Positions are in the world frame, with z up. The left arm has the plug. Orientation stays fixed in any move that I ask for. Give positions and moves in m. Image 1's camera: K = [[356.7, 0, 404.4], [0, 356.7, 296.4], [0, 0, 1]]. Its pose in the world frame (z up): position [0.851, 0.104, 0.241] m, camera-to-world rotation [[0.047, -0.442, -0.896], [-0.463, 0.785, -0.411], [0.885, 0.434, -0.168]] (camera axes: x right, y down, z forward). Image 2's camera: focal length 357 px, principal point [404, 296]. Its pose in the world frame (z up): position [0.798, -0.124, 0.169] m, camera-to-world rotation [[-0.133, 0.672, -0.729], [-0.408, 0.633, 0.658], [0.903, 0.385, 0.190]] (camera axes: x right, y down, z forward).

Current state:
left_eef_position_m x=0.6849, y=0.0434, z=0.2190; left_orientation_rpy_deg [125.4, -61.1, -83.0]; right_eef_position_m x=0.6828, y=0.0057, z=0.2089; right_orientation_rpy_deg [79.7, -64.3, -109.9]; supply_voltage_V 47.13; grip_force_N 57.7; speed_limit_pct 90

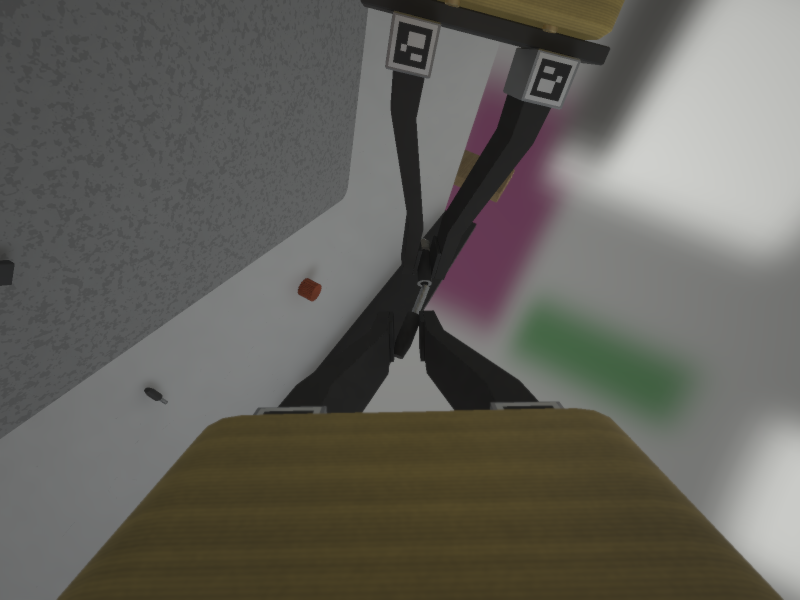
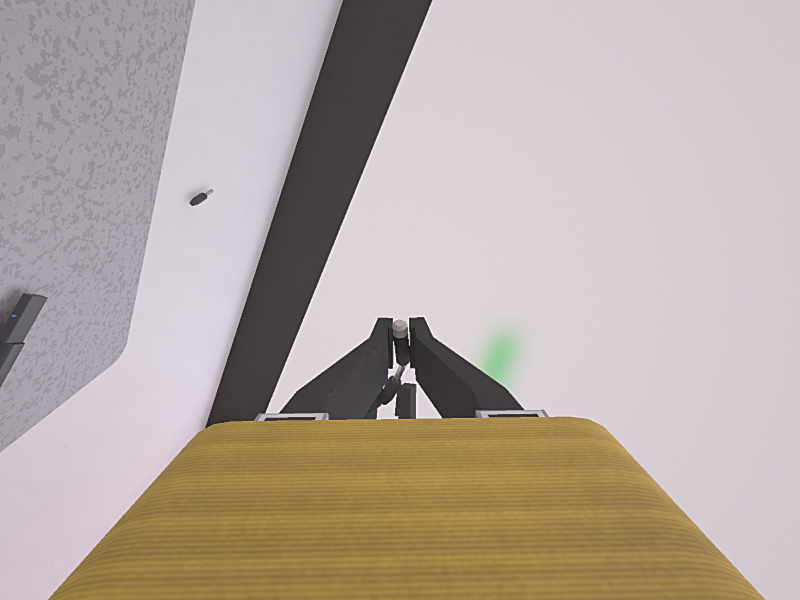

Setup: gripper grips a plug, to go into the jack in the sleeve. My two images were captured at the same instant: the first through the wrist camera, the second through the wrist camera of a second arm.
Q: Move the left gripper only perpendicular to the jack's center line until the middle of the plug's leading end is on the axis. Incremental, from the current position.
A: x=-0.0012, y=0.0003, z=-0.0006
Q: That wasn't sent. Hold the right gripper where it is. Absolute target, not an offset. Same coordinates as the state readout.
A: x=0.6828, y=0.0057, z=0.2089
